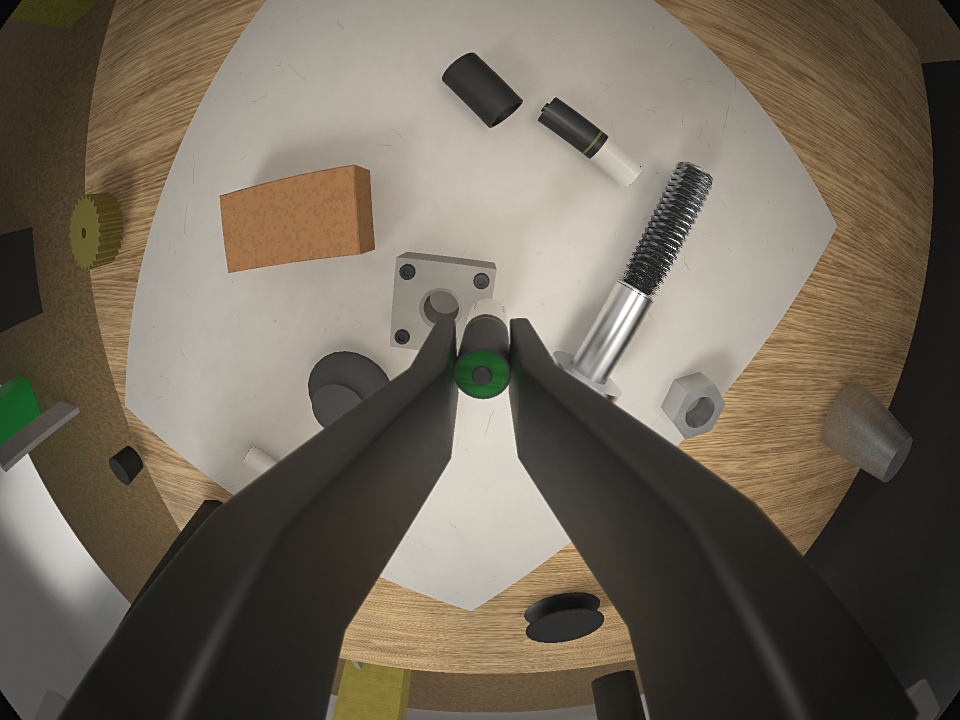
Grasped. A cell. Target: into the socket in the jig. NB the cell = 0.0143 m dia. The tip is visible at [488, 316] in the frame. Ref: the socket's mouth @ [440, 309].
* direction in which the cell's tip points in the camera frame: [0.05, -0.40, 0.92]
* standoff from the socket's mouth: 15.7 mm
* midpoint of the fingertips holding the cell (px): [483, 358]

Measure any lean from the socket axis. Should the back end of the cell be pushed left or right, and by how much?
Right, 3°

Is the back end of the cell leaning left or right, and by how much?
Left, 3°

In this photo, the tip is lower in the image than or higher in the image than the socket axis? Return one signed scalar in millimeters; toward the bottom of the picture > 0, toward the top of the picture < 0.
-1.1

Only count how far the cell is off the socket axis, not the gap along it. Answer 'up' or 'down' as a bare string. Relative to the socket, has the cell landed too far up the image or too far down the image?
up

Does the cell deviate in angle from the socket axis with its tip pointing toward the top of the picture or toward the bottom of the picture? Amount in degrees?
1° up

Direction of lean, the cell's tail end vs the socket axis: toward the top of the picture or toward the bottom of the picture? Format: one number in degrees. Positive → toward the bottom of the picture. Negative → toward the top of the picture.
+1
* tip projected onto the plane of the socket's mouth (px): [487, 306]
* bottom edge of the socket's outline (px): [441, 326]
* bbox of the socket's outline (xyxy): [423, 291, 458, 326]
